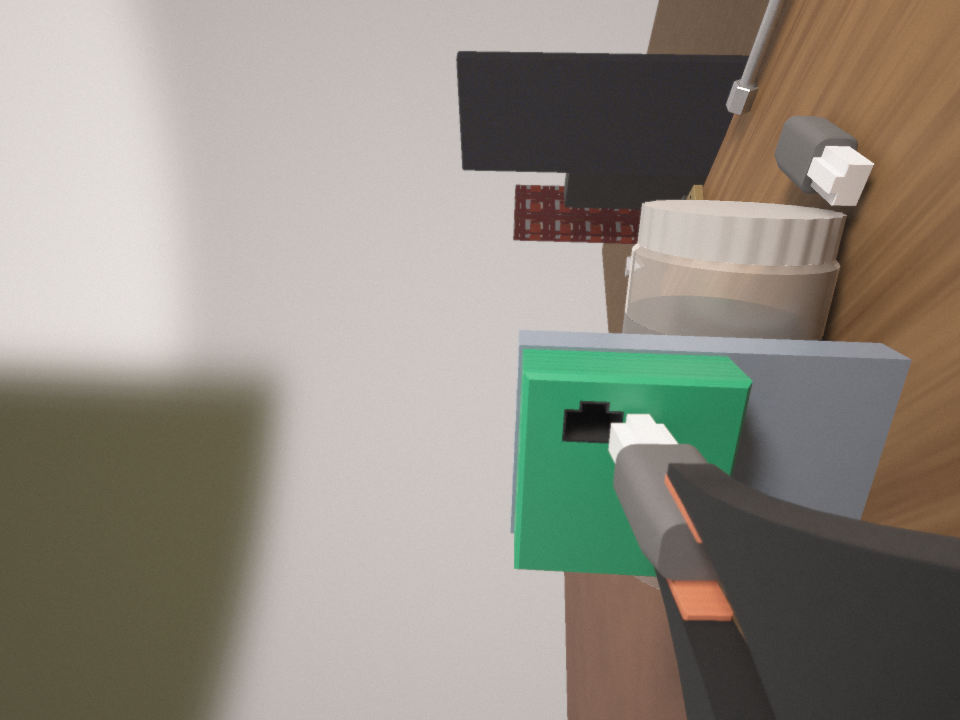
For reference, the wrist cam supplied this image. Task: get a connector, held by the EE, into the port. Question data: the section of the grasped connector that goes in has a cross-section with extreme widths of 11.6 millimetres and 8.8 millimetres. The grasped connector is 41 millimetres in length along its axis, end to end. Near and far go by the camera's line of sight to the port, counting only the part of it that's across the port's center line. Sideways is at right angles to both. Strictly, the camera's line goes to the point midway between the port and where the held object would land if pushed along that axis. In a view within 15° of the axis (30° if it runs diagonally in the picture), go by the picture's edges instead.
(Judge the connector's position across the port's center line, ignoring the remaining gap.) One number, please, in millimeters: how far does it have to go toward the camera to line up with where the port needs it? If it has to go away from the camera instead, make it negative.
+4.7 mm
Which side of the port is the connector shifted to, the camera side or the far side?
The far side, 4.7 mm.
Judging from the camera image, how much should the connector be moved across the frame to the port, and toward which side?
8.3 mm toward the left
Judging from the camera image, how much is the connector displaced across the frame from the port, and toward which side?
8.3 mm toward the right
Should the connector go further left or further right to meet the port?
left
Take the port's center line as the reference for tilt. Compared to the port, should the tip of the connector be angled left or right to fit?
Right.
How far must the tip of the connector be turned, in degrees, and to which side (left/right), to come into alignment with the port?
5 degrees, right
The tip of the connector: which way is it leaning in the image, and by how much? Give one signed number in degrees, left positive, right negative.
5°
